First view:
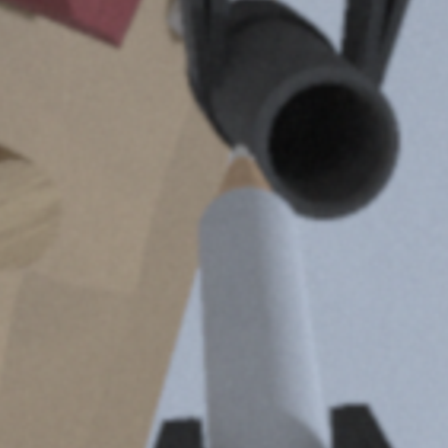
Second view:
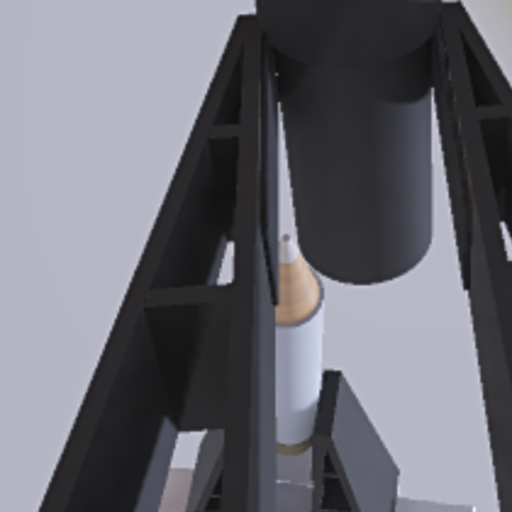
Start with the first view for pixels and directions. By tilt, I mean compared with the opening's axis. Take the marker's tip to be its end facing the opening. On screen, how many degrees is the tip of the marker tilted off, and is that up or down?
15.3°, up
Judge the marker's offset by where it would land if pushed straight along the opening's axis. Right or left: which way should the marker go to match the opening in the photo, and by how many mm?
Right, 12.1 mm
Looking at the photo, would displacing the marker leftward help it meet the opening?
No
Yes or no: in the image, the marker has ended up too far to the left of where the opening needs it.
Yes
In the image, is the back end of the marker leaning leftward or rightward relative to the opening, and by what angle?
Leftward, 6.2°
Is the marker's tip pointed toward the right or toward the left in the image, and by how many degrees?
Toward the right, 6.2°
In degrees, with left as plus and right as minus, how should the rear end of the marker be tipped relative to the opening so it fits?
-6.2°
